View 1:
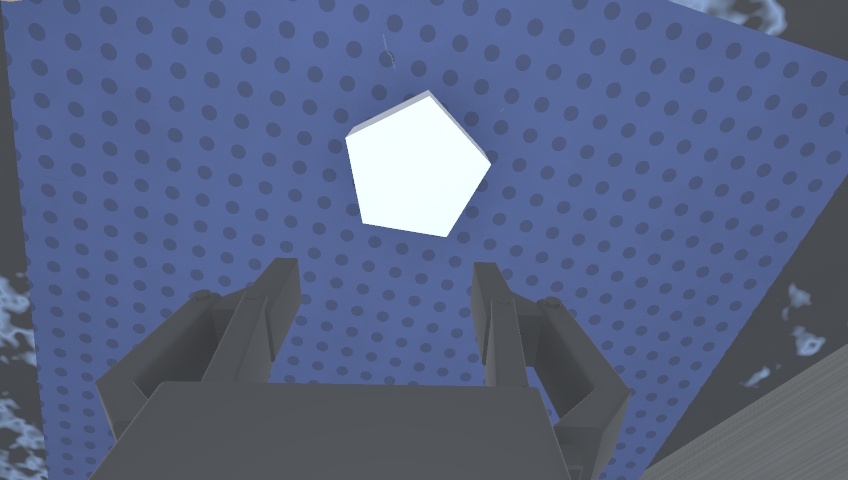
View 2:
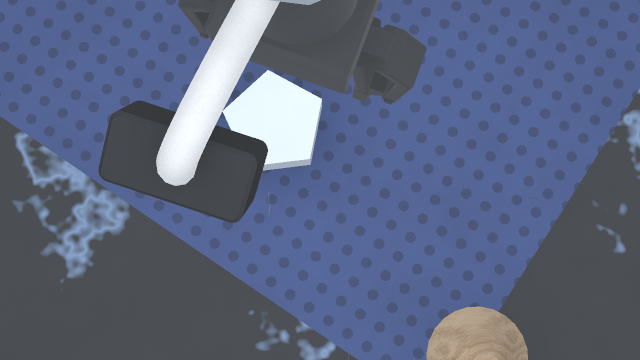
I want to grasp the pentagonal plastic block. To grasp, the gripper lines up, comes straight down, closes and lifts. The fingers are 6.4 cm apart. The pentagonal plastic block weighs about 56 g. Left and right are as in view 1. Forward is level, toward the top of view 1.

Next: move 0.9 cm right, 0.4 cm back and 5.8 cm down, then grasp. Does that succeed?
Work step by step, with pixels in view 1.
Open fingertips: (347, 229) and (476, 232)
Their height above the table: 0.6 cm
Way in: clear.
The fingers overlap it by 1.9 cm from their tips.
They meet a corner or a slope.
That's too steep for friction to hold.
Answer: No.

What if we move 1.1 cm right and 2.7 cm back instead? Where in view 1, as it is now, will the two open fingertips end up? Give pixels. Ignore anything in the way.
(334, 341) and (495, 344)

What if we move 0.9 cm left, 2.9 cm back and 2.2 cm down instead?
(298, 314) and (442, 317)

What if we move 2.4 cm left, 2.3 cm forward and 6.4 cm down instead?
(276, 174) and (409, 177)

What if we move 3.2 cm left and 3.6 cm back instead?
(230, 358) and (389, 361)
